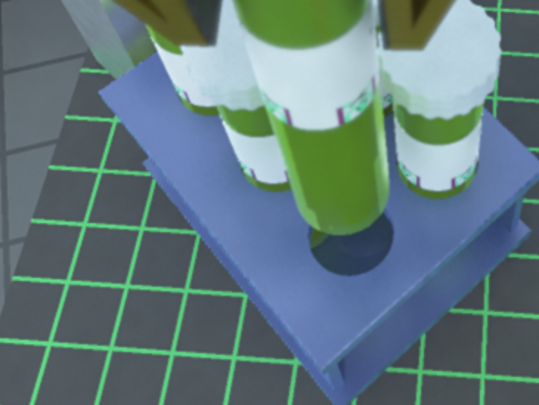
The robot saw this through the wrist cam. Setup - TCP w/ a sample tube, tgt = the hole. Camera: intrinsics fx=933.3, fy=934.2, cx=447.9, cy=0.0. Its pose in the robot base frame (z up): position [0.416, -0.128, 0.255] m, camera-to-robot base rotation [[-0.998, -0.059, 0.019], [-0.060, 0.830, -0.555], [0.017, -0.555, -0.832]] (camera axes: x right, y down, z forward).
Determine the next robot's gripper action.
Move the sample tube 0.11 cm away from the viewer. Then push it straight in.

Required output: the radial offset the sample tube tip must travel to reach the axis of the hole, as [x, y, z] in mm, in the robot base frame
[0.4, -1.0, 0.0]

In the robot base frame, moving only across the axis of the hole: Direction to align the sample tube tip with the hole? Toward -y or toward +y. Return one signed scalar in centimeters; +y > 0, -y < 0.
-0.10

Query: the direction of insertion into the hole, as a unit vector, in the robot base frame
[0.00, 0.00, -1.00]

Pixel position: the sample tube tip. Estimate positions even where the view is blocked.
(342, 191)

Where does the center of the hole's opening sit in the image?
(351, 233)

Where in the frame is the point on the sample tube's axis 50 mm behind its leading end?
(319, 77)

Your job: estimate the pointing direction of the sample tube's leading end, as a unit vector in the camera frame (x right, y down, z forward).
[-0.02, 0.55, 0.83]

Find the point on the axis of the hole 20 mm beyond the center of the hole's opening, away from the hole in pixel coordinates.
(344, 202)

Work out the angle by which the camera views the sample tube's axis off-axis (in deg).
23 degrees

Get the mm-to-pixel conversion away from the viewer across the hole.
4.0

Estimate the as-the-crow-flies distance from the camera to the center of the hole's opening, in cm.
23.2 cm

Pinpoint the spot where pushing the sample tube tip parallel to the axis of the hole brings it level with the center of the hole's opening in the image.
(352, 237)
